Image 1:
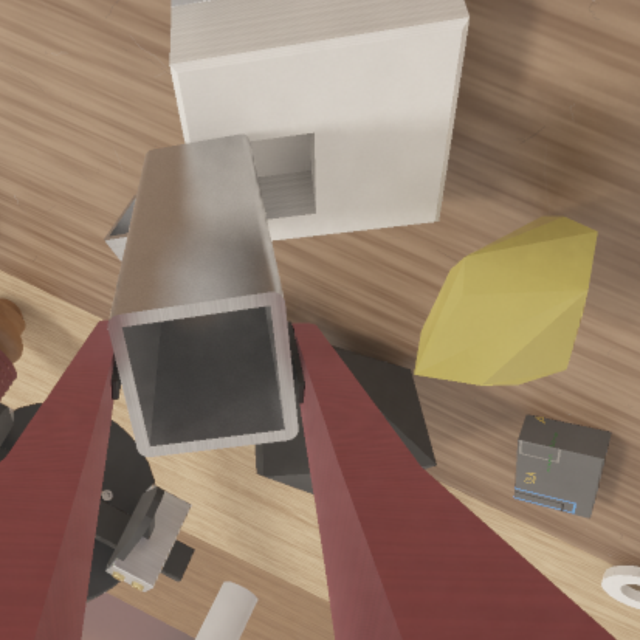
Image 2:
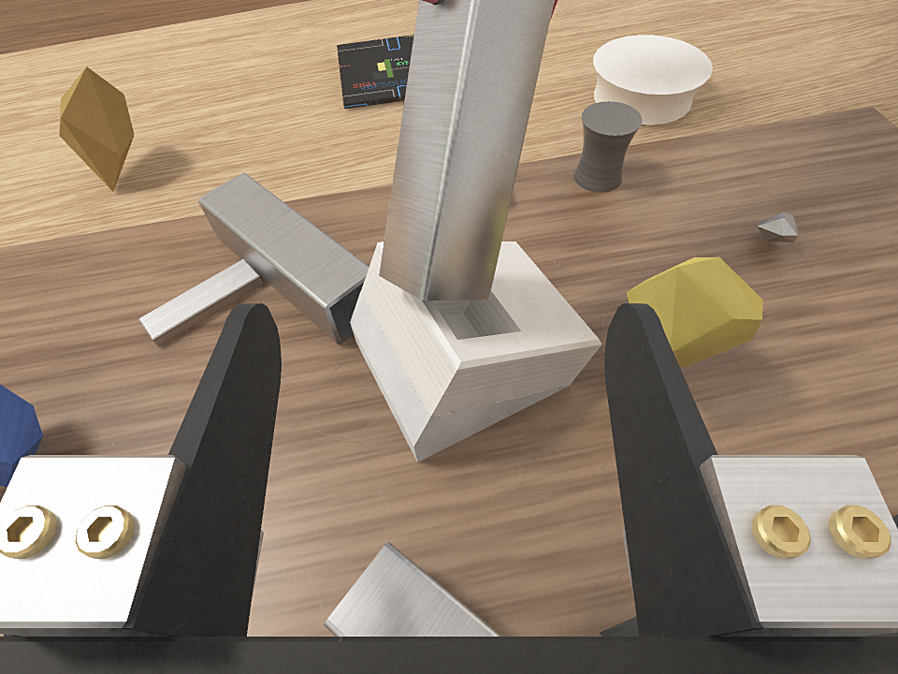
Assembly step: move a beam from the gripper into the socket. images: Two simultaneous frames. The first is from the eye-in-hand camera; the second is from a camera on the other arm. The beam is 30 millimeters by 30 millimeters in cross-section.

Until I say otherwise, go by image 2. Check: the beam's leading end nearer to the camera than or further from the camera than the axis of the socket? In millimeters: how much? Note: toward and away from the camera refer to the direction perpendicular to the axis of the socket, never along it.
9 mm nearer
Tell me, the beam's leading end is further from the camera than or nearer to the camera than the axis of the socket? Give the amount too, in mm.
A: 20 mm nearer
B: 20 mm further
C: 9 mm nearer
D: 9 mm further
C
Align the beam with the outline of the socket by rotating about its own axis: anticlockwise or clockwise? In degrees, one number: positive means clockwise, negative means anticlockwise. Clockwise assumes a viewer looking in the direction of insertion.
+0.5
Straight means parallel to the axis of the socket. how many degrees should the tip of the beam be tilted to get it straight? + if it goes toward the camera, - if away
-19.9°
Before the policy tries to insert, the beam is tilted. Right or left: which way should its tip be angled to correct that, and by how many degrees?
Left, 14.7 degrees
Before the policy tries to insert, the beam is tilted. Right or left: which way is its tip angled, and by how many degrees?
Right, 14.7 degrees
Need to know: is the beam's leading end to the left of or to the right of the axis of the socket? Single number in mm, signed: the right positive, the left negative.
-15
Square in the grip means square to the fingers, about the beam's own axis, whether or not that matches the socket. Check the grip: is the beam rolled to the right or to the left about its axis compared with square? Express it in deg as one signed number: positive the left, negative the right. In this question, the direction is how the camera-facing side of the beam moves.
-10.2
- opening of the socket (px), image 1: (263, 182)
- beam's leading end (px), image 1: (203, 193)
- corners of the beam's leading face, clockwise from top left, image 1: (143, 151), (248, 132), (260, 234), (162, 250)
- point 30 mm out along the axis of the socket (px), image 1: (268, 255)
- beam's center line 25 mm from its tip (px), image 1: (204, 222)
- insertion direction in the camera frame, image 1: [0.03, -0.84, 0.54]
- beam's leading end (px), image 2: (433, 286)
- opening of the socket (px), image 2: (470, 306)
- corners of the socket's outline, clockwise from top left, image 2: (419, 281), (482, 278), (521, 331), (457, 339)
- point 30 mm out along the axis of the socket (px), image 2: (504, 243)
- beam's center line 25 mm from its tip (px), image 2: (446, 216)
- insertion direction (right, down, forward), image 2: [-0.35, 0.70, 0.63]
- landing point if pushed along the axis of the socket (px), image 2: (427, 301)
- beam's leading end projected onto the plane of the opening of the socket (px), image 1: (203, 177)
